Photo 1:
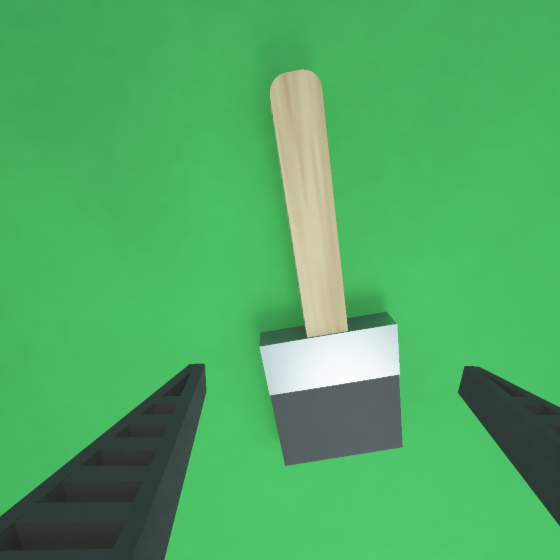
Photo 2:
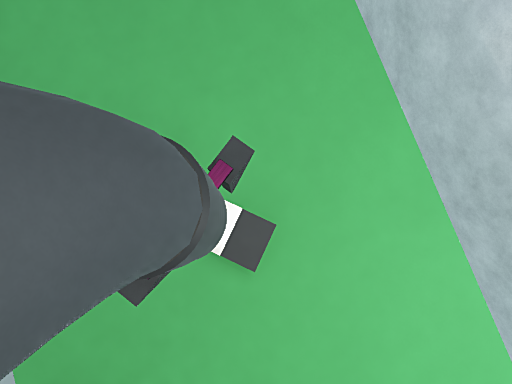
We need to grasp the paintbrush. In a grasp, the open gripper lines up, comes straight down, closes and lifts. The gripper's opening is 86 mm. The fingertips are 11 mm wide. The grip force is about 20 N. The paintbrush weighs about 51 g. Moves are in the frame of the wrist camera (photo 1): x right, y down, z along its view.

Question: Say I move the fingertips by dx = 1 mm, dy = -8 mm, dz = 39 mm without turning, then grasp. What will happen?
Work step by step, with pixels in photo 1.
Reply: Open fingertips: (227, 334) and (414, 336)
Their height above the table: 7 mm
Way in: clear.
The fingers overlap it by 6 mm from their tips.
Width at the pads: 62 mm
Once gripped, the pads press on it about 5° from head-on.
Weight: about 51 g
Center of mass: (326, 339), 2 mm horizontally from the middle of where it's gripped
The pads can hold that.
Answer: It's held firmly, and lifts cleanly.

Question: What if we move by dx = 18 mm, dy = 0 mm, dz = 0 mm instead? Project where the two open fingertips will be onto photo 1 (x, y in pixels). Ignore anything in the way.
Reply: (259, 377) and (512, 379)

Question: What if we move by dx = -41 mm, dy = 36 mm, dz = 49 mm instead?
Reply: (144, 422) and (322, 422)
